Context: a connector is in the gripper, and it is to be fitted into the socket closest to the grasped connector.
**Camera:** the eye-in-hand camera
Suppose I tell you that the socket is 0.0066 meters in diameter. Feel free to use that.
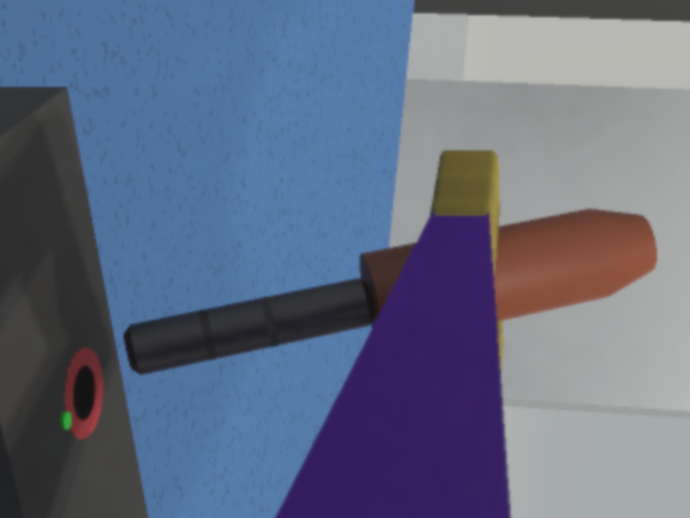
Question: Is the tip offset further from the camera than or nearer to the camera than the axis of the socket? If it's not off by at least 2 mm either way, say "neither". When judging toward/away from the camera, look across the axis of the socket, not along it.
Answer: neither

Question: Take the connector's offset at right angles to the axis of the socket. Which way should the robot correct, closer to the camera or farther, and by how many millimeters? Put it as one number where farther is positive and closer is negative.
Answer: -1.5 mm

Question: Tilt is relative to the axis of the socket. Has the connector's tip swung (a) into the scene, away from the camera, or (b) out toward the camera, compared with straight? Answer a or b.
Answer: b

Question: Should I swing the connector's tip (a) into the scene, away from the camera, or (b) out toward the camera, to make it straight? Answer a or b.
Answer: a

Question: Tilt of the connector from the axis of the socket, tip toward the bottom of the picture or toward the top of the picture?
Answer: down

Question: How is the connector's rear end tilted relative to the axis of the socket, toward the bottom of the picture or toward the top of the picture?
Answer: up

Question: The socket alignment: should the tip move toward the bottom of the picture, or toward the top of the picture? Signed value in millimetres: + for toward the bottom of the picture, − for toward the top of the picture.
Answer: 5.0

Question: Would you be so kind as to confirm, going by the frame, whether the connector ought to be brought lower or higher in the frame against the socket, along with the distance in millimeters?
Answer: Lower, 5.0 mm

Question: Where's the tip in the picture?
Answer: (127, 351)

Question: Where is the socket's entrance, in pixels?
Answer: (84, 392)

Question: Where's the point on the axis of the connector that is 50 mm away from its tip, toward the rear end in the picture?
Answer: (518, 269)

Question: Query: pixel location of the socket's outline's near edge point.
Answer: (72, 393)

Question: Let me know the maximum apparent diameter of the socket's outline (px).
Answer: 55 px

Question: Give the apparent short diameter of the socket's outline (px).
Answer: 23 px

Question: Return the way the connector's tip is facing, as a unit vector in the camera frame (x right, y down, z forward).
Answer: [-0.94, 0.21, -0.28]

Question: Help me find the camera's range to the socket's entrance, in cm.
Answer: 14.8 cm

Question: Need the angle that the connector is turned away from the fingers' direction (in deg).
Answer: 111 deg

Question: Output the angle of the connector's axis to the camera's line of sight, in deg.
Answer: 86 deg

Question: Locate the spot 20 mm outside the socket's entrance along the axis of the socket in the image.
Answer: (251, 395)

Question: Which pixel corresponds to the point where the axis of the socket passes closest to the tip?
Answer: (120, 393)

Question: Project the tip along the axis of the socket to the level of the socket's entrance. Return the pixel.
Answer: (91, 351)
